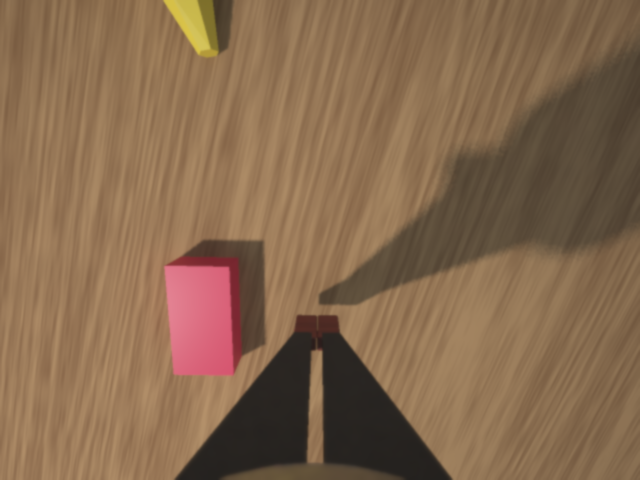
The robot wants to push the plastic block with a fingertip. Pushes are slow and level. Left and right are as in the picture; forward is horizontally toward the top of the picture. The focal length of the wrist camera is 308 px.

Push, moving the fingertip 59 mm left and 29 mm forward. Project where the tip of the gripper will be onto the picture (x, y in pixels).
[201, 268]

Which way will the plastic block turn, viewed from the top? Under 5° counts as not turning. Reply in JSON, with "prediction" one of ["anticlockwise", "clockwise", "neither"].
{"prediction": "anticlockwise"}
